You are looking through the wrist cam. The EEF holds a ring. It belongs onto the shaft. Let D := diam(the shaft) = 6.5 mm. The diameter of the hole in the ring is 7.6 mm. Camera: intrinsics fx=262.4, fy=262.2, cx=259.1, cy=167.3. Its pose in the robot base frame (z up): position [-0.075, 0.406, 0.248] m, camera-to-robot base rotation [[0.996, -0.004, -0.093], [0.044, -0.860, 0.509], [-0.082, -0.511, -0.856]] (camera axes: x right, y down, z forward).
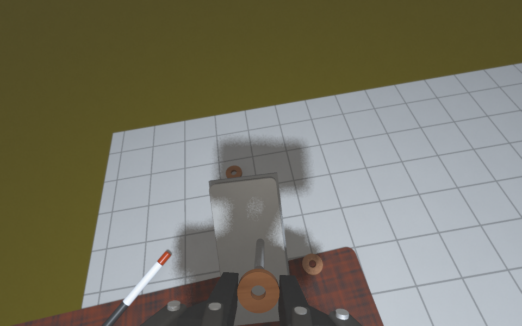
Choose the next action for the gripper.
It's lined up and straight, so slide it straight on.

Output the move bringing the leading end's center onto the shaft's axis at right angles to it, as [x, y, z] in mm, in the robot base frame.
[0.0, 0.3, 0.2]

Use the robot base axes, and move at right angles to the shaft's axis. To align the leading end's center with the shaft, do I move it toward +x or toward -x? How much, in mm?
0.0 mm

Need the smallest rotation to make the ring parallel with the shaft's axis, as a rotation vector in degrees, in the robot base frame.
[0, 0, 0]
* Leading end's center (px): (258, 288)
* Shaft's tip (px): (259, 270)
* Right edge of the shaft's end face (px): (264, 271)
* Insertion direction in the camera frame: [0.02, -0.05, 1.00]
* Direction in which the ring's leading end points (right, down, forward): [0.02, -0.05, 1.00]
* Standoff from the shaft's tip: 19.7 mm
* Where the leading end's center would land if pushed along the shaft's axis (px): (259, 271)
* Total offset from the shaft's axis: 0.3 mm
